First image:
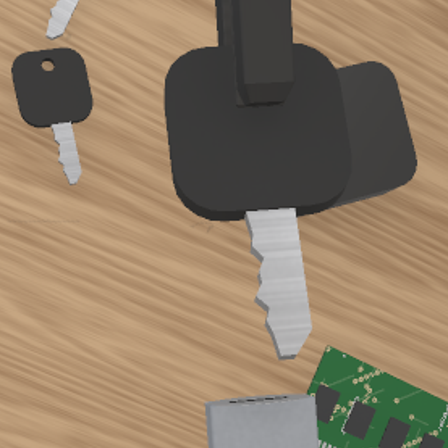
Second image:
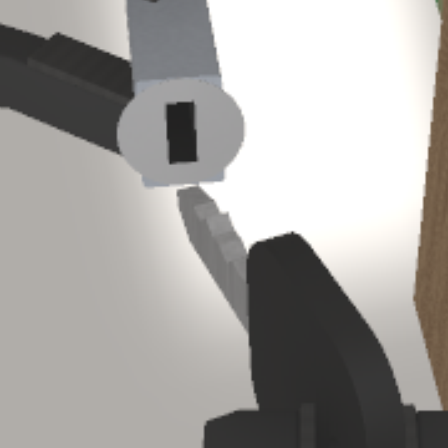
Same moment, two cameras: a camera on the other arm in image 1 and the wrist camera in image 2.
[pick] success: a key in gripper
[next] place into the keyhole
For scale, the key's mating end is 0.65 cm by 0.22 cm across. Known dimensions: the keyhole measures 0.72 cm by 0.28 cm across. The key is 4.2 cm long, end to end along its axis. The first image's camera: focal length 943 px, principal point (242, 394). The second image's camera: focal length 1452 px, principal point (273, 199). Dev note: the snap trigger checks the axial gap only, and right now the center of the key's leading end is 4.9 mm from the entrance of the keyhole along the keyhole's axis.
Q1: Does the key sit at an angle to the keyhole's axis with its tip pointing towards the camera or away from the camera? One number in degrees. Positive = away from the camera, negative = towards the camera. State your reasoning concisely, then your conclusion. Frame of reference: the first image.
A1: If it were straight, the key would be seen about 88° from end-on
It's seen about 104° from end-on
Its tail end leans 104 - 88 = 16° away from the camera, so its tip points towards the camera
Answer: -16
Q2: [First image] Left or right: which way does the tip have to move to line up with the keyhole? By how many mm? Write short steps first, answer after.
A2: Tip at (287, 357), keyhole at (258, 399)
Gap along the axis ≈ 4.9 mm
Pushed straight in, it lands at (290, 397)
Its miss has a component of 32.3 px right
Scale that way ≈ 8.2 px/mm
Offset = 32.3 / 8.2 = 3.9 mm
Answer: left, 3.9 mm
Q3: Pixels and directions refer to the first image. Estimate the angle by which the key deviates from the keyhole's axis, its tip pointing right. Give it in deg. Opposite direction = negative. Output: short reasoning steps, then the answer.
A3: Tip at (287, 357)
30 mm back along its center line: (257, 133)
If it were straight, that would be at (269, 108)
The difference has a component of 13.2 px left
At about 8.07 px/mm, that's 13.2 / 8.07 = 1.6 mm
Its tail end leans asin(1.6 / 30) = 3° that way, so its tip points right
Answer: 3
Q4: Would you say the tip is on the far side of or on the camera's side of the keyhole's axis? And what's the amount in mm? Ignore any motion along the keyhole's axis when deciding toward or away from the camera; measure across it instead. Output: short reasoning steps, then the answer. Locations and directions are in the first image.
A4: The first image: tip at (287, 357), keyhole at (258, 399)
The second image: tip at (188, 195), keyhole at (181, 132)
Let g be the gap along the axis, d the offset away from the first image's camera, and s the offset to the right in the first image
s ≈ 3.9 mm
In the first image it looks 4.9 mm out along the axis: 1.0 g + 0.08 d = 4.9
In the second image it looks -0.2 mm across the axis (right is positive): 0.98 d - 0.21 s = -0.2
Solving: g = 4.8 mm, d = 0.6 mm
Answer: far side, 0.6 mm
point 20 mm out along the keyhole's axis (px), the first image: (245, 235)
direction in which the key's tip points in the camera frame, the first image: [0.12, 0.97, -0.20]
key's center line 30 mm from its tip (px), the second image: (319, 395)
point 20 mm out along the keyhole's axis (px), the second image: (199, 263)
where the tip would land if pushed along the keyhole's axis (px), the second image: (183, 165)
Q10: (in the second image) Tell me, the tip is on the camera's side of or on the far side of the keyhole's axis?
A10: far side
